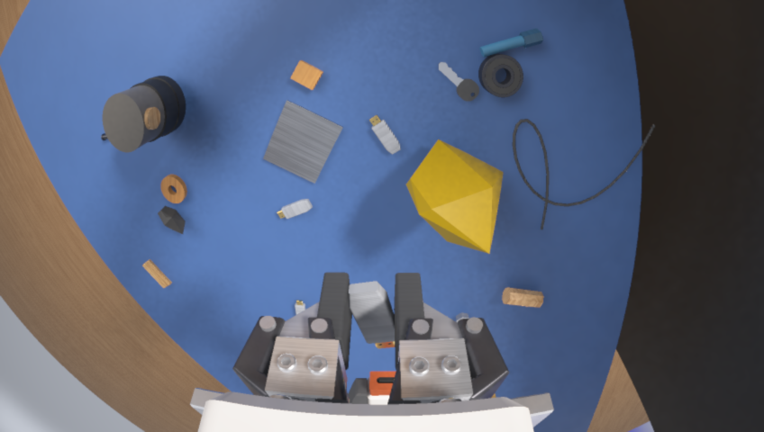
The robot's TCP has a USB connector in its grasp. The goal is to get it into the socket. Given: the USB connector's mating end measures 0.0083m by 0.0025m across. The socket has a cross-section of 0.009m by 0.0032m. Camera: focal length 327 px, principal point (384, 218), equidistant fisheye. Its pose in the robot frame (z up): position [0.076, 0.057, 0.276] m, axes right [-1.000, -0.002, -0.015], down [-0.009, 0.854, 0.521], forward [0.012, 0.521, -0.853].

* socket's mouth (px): (386, 380)
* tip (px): (386, 345)
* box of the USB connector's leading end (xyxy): [376, 342, 397, 348]
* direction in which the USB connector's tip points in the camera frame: [0.20, 0.77, 0.61]
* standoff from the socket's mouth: 26.4 mm
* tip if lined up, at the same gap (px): (386, 354)
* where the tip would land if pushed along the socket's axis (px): (386, 372)
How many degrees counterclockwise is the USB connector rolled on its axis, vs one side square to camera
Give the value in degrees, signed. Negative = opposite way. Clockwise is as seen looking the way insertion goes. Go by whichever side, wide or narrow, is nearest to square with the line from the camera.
-19.0
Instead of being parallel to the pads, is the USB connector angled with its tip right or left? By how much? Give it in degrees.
right, 11.6°
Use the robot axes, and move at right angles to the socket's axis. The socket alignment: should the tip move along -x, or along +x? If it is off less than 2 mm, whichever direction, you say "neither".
neither
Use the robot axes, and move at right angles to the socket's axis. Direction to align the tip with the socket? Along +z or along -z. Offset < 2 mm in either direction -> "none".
+z
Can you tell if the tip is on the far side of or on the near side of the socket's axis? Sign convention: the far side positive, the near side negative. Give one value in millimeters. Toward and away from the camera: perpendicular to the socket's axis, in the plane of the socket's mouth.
3.9
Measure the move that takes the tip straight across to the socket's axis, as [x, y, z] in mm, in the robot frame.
[-0.1, 0.5, 3.9]
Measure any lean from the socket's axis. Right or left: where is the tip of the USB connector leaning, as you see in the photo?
right
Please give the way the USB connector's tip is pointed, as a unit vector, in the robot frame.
[-0.20, 0.97, -0.12]
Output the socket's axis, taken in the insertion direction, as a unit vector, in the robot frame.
[0.00, 0.99, -0.13]
